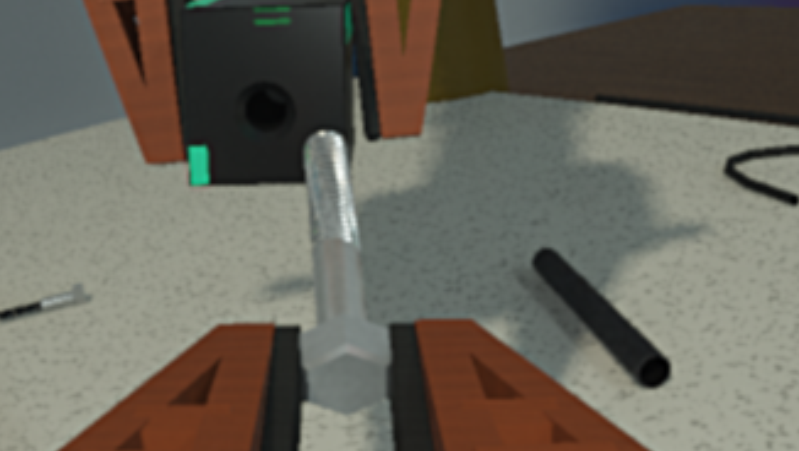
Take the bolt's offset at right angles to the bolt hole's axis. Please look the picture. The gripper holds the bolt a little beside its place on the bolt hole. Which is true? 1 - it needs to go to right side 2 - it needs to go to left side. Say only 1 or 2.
2
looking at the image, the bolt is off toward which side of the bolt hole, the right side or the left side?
the right side
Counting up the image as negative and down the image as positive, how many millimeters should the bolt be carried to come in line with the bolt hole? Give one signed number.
-2 mm
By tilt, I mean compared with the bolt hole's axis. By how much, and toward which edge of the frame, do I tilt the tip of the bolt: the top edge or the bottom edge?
21° toward the bottom edge
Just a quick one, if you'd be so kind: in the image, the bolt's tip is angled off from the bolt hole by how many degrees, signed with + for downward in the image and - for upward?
-21°
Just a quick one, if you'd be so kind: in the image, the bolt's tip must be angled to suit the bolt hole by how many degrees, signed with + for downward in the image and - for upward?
+21°
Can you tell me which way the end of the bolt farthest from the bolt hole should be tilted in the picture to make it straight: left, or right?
Left
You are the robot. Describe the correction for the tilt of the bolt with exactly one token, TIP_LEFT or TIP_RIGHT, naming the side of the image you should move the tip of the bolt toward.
TIP_RIGHT
